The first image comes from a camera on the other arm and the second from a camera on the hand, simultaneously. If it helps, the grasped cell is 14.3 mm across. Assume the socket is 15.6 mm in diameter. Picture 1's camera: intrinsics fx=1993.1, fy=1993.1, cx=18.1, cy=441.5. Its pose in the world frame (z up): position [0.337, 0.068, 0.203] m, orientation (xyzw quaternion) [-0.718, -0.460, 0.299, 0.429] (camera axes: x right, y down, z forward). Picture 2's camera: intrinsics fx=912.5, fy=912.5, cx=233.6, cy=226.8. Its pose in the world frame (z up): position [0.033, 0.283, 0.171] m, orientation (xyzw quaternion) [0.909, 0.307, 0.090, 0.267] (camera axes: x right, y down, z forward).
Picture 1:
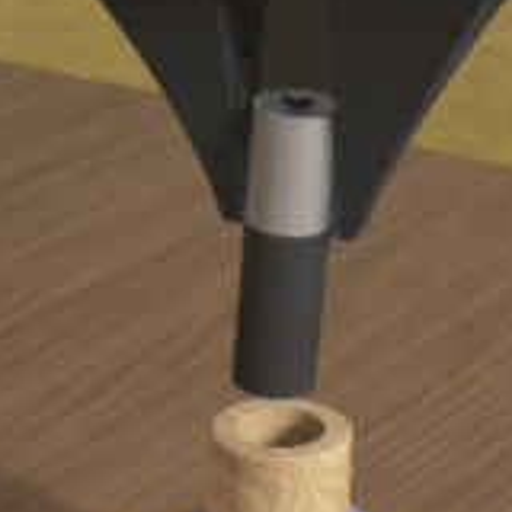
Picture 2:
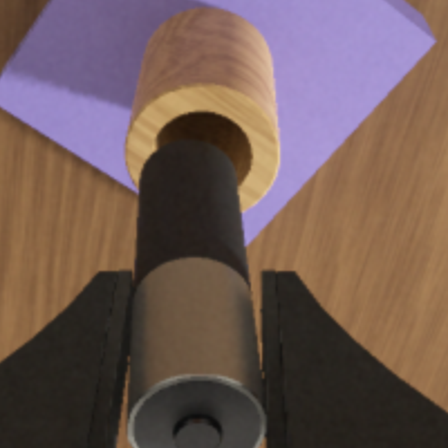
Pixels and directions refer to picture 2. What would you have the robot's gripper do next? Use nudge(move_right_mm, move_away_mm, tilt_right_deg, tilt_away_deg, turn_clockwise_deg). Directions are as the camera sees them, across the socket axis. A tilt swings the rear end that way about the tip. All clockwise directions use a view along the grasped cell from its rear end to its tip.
nudge(1.8, 0.1, -3, 0, 0)
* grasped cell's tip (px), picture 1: (273, 382)
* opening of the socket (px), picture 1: (281, 427)
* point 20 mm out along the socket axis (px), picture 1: (284, 320)
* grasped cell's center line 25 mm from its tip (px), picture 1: (285, 247)
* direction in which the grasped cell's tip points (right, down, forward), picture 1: [-0.02, 0.88, 0.48]
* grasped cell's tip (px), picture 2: (188, 181)
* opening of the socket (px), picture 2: (202, 156)
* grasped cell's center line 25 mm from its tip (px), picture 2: (192, 282)
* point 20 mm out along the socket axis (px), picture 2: (197, 227)
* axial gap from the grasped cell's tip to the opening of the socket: 8.1 mm
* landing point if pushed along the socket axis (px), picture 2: (190, 155)
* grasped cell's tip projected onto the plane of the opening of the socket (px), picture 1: (272, 424)
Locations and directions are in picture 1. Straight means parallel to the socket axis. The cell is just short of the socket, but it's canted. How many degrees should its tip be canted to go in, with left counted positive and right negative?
-3°
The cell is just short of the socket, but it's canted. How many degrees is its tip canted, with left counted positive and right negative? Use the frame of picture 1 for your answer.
+3°
